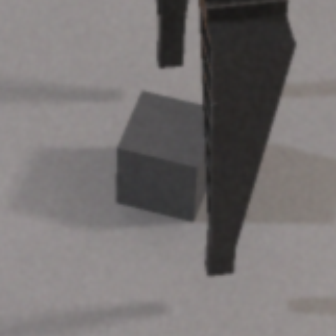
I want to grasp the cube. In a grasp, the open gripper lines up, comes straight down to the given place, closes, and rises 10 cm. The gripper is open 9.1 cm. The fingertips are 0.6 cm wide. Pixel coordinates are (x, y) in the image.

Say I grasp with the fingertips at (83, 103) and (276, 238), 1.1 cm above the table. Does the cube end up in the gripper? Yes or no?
Yes
